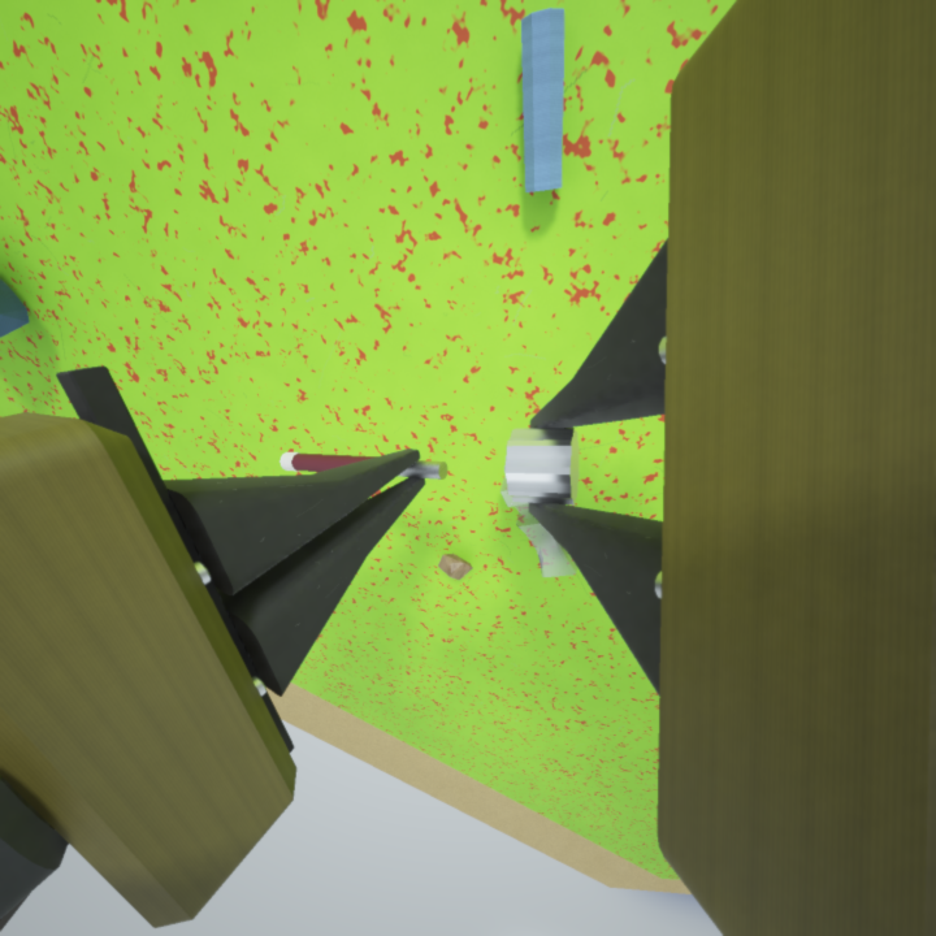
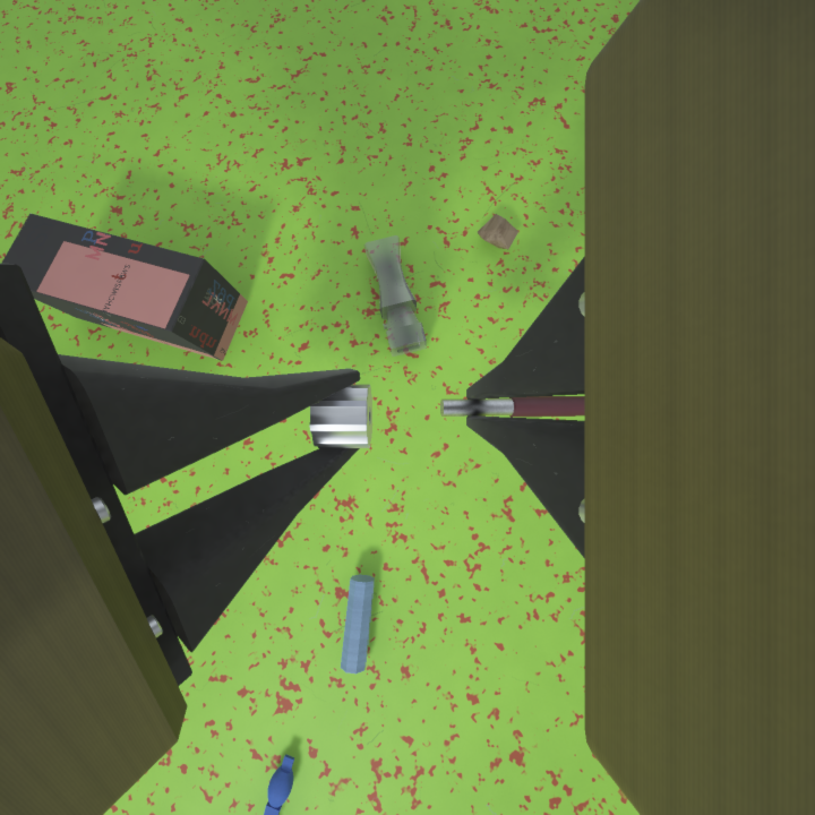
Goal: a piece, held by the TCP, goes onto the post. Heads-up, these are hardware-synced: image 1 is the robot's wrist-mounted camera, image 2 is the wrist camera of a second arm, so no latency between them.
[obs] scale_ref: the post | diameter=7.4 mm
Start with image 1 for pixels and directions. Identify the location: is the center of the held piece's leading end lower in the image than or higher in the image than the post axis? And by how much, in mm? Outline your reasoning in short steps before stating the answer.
Leading end at [514, 465], post at [443, 470]
Gap along the axis ≈ 30.2 mm
Pushed straight on, it lands at [444, 461]
Its miss has a component of 8.8 px toward the top of the picture
Scale that way ≈ 2.48 px/mm
Offset = 8.8 / 2.48 = 3.5 mm
Answer: Higher, 3.5 mm

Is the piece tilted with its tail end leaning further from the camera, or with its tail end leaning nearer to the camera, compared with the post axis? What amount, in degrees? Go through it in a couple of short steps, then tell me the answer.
Leading end at [514, 465]
20 mm back along its center line: [570, 465]
If it were straight, that would be at [569, 467]
The difference has a component of 1.4 px further from the camera
At about 0.67 px/mm, that's 1.4 / 0.67 = 2.1 mm
Its tail end leans asin(2.1 / 20) = 6° that way, so its leading end points nearer to the camera
Answer: Further, 6°
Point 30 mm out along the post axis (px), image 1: [513, 474]
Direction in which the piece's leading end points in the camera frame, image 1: [-0.93, -0.02, 0.37]
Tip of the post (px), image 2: [441, 407]
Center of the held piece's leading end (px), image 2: [370, 416]
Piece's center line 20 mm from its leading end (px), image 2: [321, 416]
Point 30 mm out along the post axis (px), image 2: [370, 408]
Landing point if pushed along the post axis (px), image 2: [441, 415]

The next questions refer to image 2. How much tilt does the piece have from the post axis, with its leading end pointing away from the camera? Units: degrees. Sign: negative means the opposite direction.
-6

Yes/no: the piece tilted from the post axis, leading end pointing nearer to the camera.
Yes
